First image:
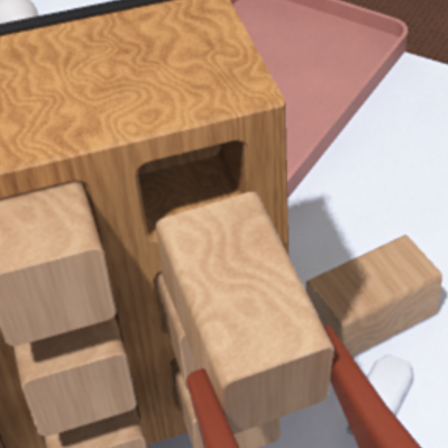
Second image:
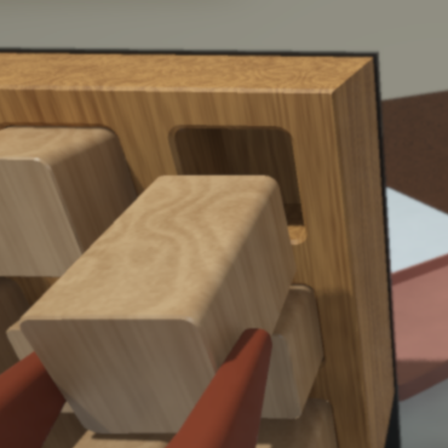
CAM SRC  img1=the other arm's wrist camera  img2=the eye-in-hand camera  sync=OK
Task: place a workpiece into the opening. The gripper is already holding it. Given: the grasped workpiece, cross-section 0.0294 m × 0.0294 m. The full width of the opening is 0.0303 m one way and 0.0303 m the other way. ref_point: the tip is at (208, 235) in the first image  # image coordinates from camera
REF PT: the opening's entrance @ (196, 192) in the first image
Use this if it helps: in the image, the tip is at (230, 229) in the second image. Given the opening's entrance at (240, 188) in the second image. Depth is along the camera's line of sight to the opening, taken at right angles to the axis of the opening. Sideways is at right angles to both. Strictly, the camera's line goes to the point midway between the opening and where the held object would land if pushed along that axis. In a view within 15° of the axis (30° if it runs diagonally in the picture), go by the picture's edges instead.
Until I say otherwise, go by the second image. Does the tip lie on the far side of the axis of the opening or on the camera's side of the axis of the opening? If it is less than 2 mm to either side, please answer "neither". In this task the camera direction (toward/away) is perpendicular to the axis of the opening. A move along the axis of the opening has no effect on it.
Far side
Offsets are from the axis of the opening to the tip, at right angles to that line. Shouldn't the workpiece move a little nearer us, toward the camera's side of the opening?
Yes
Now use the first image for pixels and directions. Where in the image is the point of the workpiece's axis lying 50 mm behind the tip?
(275, 384)
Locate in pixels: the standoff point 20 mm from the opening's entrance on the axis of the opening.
(216, 242)
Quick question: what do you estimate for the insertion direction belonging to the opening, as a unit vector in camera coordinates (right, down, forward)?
[-0.36, -0.66, 0.66]
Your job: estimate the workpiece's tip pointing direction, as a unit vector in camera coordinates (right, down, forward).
[-0.40, -0.72, 0.56]
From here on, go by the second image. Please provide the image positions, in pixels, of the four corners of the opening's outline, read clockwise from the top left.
(168, 128), (289, 130), (305, 241), (198, 239)
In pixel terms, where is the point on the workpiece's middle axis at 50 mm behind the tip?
(142, 371)
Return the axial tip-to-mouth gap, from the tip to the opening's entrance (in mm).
10.9 mm
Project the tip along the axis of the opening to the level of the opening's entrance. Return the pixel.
(245, 212)
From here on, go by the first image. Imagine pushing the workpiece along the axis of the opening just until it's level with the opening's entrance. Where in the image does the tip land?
(198, 209)
